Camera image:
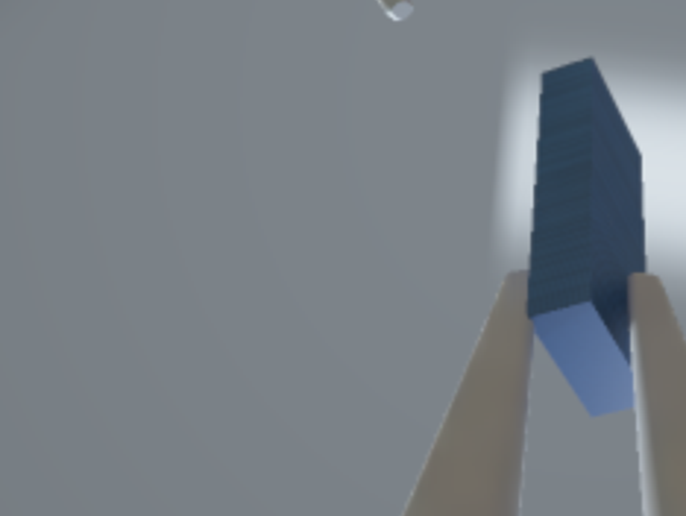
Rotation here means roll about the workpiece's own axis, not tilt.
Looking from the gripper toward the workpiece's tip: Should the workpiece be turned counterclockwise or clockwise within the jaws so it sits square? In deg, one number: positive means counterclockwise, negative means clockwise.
-23.9
